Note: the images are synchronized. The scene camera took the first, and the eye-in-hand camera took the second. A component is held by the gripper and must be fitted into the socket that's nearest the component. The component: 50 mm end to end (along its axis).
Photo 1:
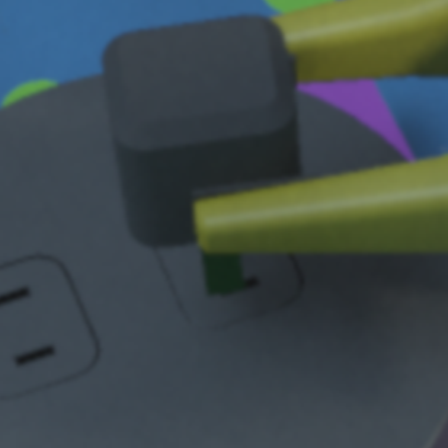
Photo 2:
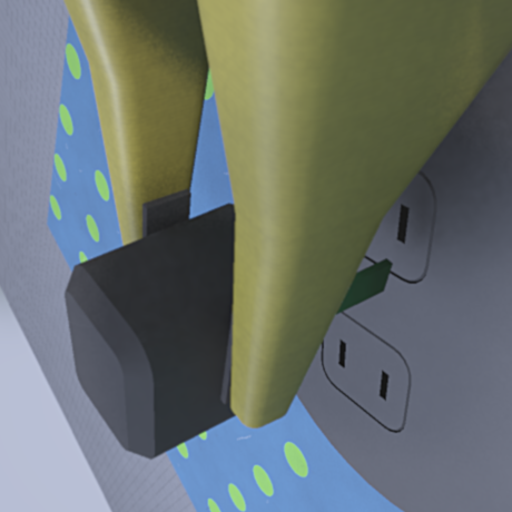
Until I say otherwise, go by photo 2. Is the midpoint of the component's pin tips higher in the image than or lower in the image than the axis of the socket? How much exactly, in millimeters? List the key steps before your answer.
Tip at [361, 251], socket at [377, 210]
Gap along the axis ≈ 8.1 mm
Pushed straight in, it lands at [398, 236]
Its miss has a component of 31.8 px toward the bottom of the picture
Scale that way ≈ 5.79 px/mm
Offset = 31.8 / 5.79 = 5.5 mm
So: Lower, 5.5 mm
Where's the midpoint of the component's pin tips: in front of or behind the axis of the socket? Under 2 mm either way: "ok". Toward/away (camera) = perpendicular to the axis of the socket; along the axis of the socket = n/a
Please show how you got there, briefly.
Photo 2: tip at [361, 251], socket at [377, 210]
Photo 1: tip at [220, 259], socket at [225, 257]
Let g be the gap along the axis, d the offset away from photo 2's camera, and s the offset downward in photo 2
s ≈ 5.5 mm
In photo 2 it looks 4.5 mm out along the axis: 0.79 g + 0.62 d - 0.02 s = 4.5
In photo 1 it looks -0.9 mm across the axis (right is positive): -0.81 d - 0.58 s = -0.9
Solving: g = 8.1 mm, d = -2.8 mm
So: In front
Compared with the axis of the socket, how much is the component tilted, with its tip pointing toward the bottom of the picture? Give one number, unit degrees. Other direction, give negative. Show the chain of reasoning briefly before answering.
Tip at [361, 251]
50 mm back along its center line: [100, 372]
If it were straight, that would be at [95, 362]
The difference has a component of 10.5 px toward the bottom of the picture
At about 6.82 px/mm, that's 10.5 / 6.82 = 1.5 mm
Its back end leans asin(1.5 / 50) = 2° that way, so its tip points toward the top of the picture
So: -2
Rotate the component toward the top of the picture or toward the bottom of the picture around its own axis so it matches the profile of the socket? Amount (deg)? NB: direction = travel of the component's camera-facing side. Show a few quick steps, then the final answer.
Across its tip, its midline runs from [334, 227] to [390, 276]
Matched to the socket, that would run from [333, 235] to [391, 268]
So it's rolled about 13° toward the bottom of the picture
So: Up, 13°
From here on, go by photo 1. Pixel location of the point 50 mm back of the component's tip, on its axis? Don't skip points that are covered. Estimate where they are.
[197, 71]
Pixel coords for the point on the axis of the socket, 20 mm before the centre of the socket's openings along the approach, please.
[219, 185]
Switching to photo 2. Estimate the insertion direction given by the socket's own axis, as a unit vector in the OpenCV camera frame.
[0.86, -0.38, 0.33]
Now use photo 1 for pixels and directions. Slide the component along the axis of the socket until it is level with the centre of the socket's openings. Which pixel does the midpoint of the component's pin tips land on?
[223, 287]
